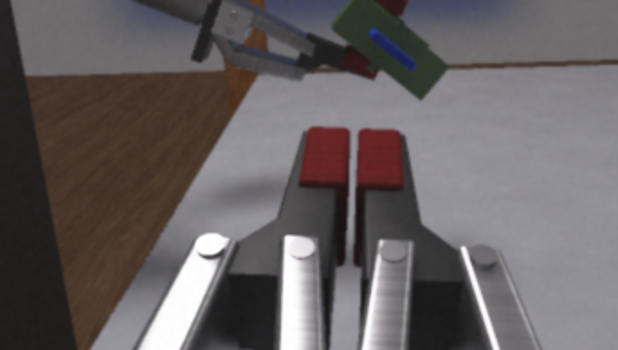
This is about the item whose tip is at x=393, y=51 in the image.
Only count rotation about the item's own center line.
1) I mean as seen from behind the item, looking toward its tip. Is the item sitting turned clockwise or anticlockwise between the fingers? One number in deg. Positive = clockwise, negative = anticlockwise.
-16.6
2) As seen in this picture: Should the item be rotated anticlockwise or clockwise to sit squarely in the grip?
anticlockwise
